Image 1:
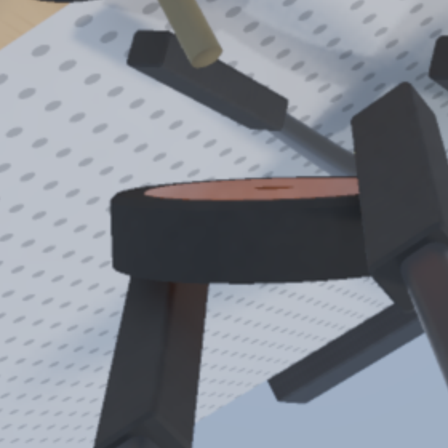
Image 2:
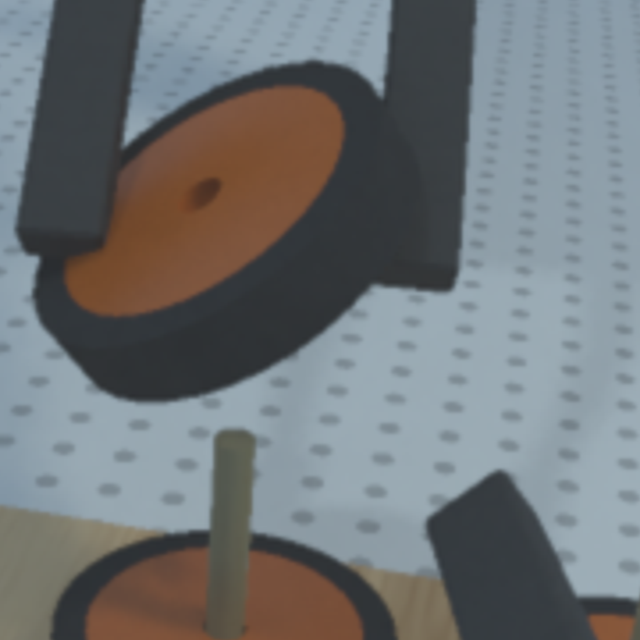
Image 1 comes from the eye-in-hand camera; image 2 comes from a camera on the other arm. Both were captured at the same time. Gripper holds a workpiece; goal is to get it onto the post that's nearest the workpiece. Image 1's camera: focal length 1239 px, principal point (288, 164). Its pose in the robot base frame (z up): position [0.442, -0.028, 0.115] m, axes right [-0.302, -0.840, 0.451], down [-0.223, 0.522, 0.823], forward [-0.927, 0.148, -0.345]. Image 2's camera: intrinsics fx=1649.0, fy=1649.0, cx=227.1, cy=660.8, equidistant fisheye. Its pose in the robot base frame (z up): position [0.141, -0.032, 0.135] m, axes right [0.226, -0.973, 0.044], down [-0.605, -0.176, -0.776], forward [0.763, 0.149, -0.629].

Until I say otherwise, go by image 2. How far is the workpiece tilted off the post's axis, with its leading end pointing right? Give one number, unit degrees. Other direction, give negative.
33
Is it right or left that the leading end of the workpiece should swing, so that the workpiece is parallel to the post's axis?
Left
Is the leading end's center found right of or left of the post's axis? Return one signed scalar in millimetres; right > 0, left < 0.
0
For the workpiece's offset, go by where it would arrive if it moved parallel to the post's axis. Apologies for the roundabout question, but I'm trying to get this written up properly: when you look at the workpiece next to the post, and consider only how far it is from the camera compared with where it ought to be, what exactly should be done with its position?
Move it closer to the camera
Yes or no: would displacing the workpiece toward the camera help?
Yes
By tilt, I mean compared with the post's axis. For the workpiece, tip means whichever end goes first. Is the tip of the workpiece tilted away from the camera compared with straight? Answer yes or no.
yes
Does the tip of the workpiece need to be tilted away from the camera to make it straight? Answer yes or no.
no
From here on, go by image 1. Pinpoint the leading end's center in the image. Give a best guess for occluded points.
(273, 187)
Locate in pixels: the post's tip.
(207, 57)
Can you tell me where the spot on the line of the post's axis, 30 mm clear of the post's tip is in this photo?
(308, 245)
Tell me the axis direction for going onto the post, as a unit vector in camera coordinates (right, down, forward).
[-0.45, -0.82, 0.34]
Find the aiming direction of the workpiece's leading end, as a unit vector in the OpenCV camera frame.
[-0.03, -1.00, -0.06]
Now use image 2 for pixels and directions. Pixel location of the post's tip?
(235, 438)
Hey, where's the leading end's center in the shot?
(246, 256)
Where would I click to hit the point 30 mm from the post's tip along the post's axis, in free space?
(248, 187)
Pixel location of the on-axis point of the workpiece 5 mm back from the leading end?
(221, 223)
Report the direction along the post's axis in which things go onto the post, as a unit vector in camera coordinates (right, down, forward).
[-0.04, 0.78, 0.63]
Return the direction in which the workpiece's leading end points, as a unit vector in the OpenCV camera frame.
[0.52, 0.55, 0.65]
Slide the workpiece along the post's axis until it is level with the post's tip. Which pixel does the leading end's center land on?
(236, 431)
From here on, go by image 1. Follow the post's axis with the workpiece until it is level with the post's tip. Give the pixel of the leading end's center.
(202, 54)
